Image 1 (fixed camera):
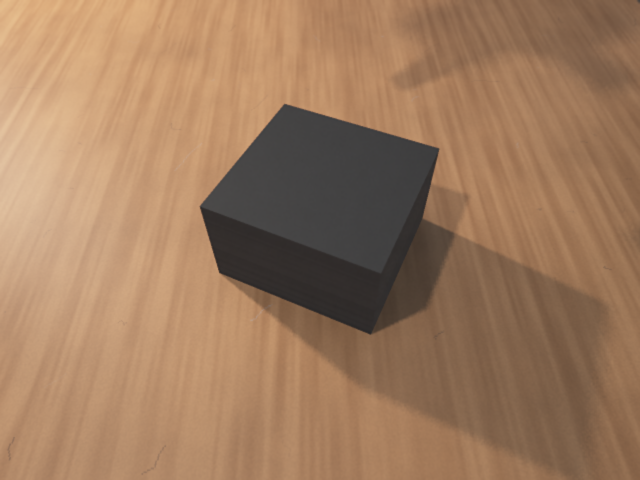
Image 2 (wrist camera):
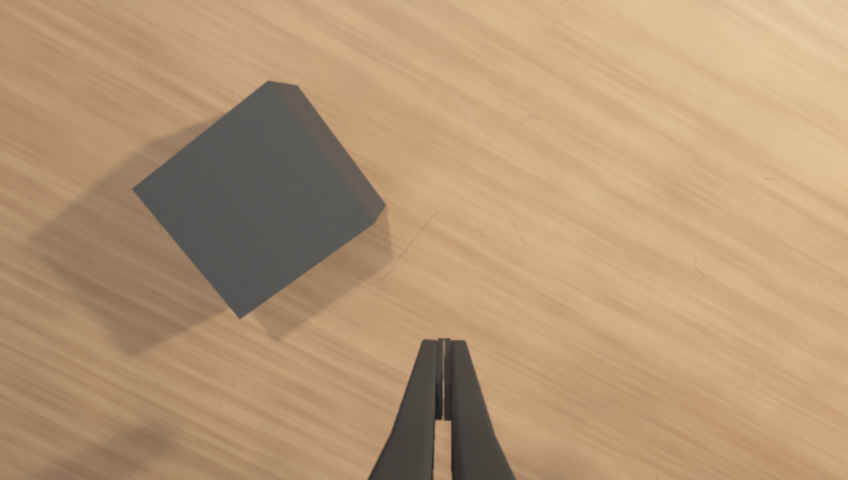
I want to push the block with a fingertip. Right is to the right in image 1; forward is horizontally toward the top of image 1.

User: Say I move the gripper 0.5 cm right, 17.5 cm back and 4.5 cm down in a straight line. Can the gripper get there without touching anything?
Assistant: Yes
